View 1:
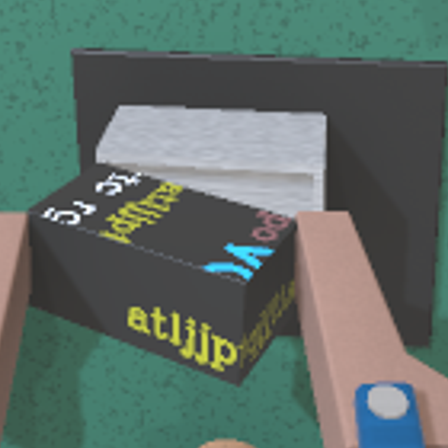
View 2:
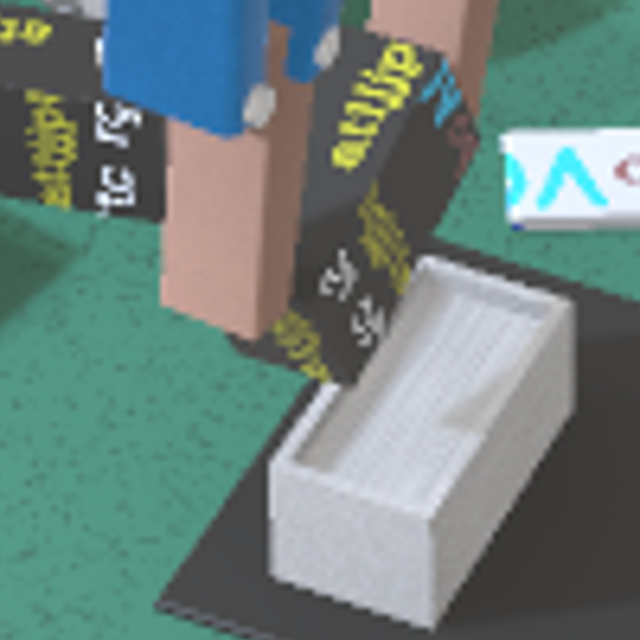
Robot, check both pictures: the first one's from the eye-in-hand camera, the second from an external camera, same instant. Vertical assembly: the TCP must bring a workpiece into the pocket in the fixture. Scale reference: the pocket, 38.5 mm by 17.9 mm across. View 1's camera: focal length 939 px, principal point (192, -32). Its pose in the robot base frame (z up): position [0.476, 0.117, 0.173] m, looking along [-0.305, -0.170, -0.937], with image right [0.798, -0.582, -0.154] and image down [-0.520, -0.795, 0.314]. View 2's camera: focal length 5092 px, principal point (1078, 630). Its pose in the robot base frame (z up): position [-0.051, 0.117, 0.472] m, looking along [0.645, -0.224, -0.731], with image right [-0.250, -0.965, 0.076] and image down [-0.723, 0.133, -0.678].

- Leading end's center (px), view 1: (192, 234)
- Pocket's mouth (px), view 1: (208, 210)
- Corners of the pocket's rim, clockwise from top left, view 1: (105, 162), (313, 173), (311, 258), (111, 244)
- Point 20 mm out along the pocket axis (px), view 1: (192, 276)
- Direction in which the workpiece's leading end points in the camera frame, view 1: [0.47, -0.19, 0.86]
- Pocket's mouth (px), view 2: (422, 382)
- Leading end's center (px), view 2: (360, 246)
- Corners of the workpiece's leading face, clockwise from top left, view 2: (365, 107), (482, 140), (354, 390), (235, 354)
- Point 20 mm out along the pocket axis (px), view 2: (419, 265)
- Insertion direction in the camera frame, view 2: [-0.08, 0.68, 0.73]
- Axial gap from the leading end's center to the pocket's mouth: 20 mm
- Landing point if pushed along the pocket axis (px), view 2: (364, 362)
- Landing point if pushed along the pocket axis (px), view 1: (208, 172)

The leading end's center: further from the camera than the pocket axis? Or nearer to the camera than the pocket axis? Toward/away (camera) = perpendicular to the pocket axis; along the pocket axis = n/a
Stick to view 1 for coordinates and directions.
Nearer

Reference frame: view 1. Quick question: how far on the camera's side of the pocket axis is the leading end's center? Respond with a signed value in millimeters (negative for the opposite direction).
+8

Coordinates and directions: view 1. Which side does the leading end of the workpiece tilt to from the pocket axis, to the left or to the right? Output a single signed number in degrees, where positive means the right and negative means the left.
+20

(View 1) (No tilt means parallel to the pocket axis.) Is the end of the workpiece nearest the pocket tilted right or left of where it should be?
right

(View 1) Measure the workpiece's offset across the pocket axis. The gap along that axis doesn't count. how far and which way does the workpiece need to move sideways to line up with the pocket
2 mm right

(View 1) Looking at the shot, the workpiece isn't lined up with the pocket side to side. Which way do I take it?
Right

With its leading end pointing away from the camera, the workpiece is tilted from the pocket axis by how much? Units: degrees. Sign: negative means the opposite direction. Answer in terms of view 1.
+1

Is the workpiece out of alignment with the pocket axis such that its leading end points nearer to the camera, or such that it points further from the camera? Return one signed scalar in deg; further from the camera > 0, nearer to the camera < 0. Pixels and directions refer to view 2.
+15

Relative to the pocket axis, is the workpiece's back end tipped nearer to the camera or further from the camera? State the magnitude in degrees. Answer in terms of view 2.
Nearer, 15 deg
